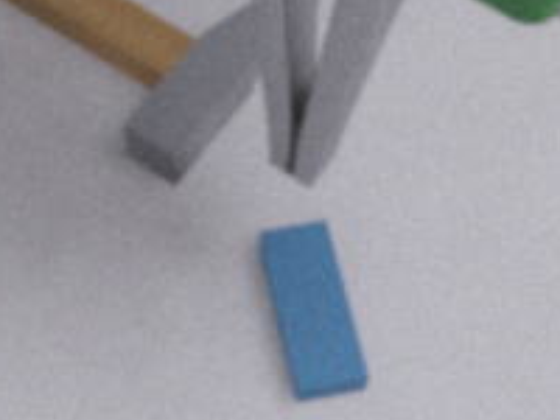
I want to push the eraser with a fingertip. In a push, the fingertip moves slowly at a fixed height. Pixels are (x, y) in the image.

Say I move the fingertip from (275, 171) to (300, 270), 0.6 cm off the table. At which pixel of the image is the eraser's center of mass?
(311, 309)

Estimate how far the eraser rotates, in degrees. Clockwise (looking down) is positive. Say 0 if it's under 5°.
0
